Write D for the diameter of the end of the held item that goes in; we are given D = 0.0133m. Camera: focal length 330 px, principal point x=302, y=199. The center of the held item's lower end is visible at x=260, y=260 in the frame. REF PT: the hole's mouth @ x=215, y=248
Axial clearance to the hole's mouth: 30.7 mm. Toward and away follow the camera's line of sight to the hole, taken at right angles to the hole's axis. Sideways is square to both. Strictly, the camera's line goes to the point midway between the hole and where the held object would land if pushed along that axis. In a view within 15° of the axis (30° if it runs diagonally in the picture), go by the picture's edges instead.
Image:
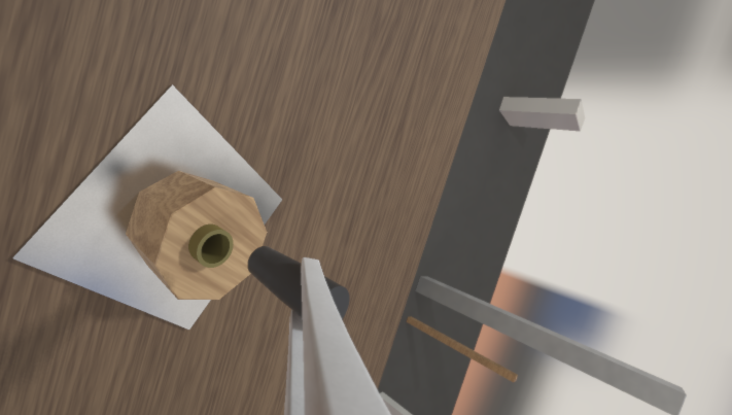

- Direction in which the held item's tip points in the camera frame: [-0.65, -0.25, 0.72]
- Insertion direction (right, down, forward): [-0.67, -0.25, 0.70]
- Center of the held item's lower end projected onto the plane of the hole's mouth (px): x=218, y=233
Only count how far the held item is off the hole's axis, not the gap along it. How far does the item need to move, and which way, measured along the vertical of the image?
6 mm toward the bottom
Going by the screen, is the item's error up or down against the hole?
The error is up on the screen.
